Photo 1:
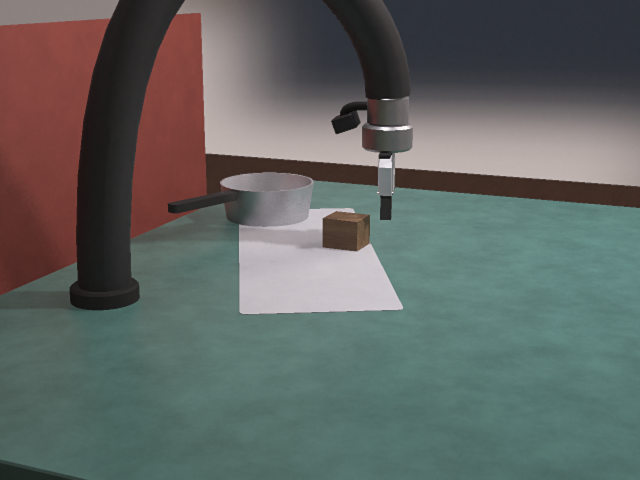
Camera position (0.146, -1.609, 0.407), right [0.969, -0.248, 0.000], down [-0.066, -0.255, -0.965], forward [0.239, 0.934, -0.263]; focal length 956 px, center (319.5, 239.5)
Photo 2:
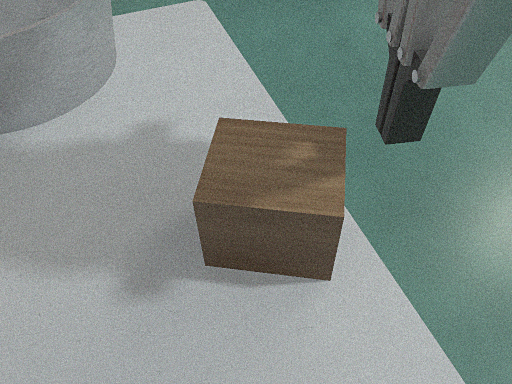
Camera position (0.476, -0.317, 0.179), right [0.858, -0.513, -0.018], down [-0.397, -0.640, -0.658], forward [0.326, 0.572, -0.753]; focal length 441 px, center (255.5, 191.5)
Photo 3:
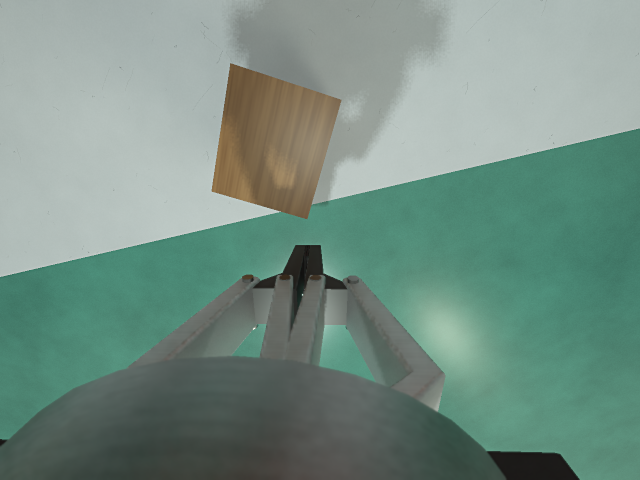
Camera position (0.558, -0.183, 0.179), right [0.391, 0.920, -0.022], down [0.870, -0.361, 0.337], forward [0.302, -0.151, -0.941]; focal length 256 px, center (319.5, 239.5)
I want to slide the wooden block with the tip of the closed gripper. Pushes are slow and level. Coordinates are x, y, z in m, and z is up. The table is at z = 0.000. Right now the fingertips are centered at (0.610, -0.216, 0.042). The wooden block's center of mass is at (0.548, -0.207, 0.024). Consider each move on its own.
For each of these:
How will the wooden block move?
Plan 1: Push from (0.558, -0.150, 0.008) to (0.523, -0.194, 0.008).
It slides, and turns counterclockwise by about 60° (seen from above).
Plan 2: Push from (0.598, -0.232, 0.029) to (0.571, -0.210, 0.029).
It slides, and turns counterclockwise by about 15° (seen from above).
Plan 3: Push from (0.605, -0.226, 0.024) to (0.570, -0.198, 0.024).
It slides, and turns counterclockwise by about 25° (seen from above).
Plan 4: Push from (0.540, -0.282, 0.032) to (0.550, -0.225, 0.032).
It slides, and turns counterclockwise by about 15° (seen from above).
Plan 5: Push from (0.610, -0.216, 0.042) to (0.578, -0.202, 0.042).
It slides, and turns counterclockwise by about 10° (seen from above).
